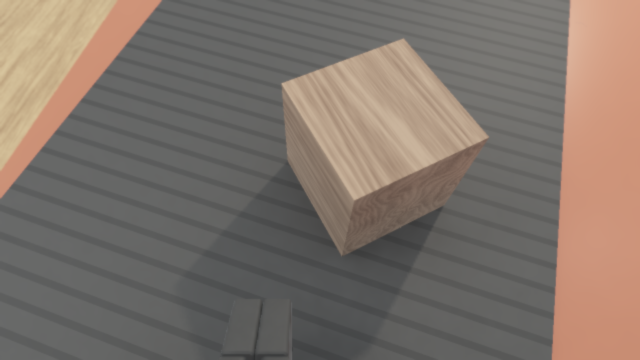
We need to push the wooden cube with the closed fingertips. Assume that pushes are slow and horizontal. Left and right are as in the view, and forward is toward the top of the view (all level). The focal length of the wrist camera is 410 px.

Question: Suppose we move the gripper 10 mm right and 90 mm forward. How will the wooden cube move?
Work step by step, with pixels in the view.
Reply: The push goes from (264, 326) to (299, 118).
In the view, it goes mostly up.
The center of mass is at (371, 151). Projected to the push's height, it's at (370, 157).
The push's line passes left of the center of mass.
Pushing up, left of the center of mass, turns it clockwise.
Answer: It slides, and turns clockwise by about 25° (seen from above).

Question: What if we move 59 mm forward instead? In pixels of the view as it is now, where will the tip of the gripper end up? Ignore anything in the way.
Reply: (272, 176)

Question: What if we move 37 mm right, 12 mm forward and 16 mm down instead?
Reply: (363, 302)
